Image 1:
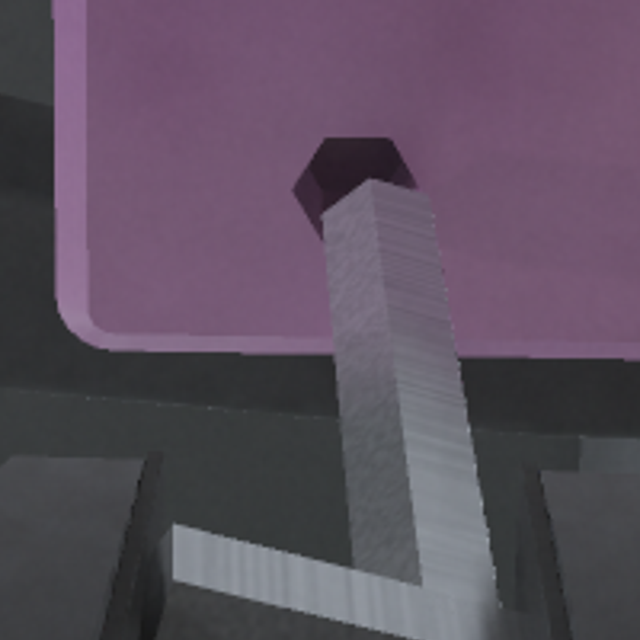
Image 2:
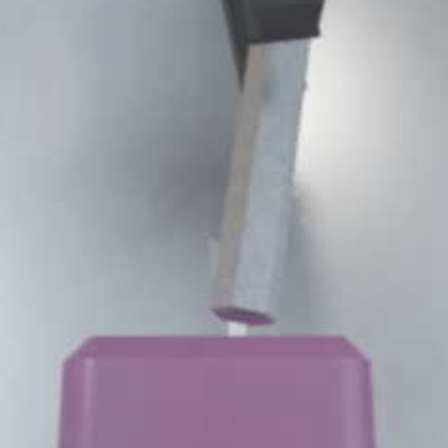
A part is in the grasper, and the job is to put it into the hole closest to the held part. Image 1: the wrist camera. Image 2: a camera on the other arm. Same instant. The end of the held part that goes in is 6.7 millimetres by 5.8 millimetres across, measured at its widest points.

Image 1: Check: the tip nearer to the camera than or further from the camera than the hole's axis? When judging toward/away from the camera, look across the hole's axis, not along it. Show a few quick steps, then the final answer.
Image 1: tip at (380, 227), hole at (356, 190)
Image 2: tip at (242, 319), hole at (236, 357)
Let g be the gap along the axis, d the offset away from image 1's camera, and s the offset to the right in image 1
s ≈ 1.1 mm
In image 1 it looks 2.0 mm out along the axis: 0.37 g + 0.93 d - 0.01 s = 2.0
In image 2 it looks 3.5 mm out along the axis: 0.99 g - 0.01 d - 0.12 s = 3.5
Solving: g = 3.7 mm, d = 0.7 mm
Answer: Further
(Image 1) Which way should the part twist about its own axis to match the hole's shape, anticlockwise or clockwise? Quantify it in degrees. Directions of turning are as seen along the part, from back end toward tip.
18 degrees anticlockwise
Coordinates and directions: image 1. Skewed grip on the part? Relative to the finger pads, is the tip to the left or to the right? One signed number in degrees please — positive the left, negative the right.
4
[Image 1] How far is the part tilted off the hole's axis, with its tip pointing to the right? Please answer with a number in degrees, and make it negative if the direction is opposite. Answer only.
-1
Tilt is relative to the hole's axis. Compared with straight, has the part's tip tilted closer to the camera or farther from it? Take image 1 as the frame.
Closer to the camera.
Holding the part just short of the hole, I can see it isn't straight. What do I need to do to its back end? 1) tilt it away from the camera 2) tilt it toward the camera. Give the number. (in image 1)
2
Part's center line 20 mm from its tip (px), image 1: (409, 453)
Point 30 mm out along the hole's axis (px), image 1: (373, 447)
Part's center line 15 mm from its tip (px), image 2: (263, 170)
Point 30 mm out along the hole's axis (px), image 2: (233, 58)
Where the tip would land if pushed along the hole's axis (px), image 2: (242, 359)
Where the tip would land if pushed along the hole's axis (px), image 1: (377, 201)
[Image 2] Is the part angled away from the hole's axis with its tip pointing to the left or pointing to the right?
Left
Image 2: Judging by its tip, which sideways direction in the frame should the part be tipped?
Right
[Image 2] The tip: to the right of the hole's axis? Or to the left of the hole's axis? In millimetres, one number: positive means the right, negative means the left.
0.6
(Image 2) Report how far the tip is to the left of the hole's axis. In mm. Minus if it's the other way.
-0.6
